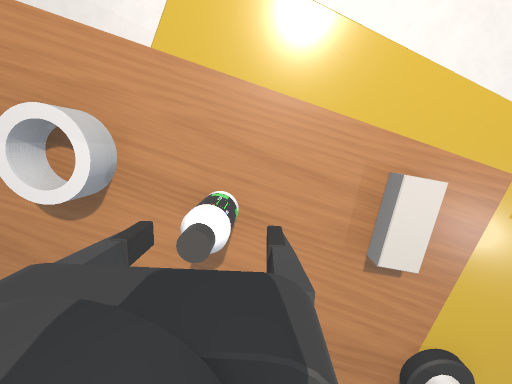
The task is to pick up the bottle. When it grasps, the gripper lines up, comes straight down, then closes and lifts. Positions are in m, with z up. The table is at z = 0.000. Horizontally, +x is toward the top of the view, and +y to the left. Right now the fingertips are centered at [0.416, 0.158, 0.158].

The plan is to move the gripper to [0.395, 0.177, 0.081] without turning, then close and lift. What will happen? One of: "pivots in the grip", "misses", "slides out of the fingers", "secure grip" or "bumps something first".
secure grip

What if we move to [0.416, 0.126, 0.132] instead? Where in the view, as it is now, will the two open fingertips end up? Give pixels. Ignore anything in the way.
[212, 221] and [310, 225]
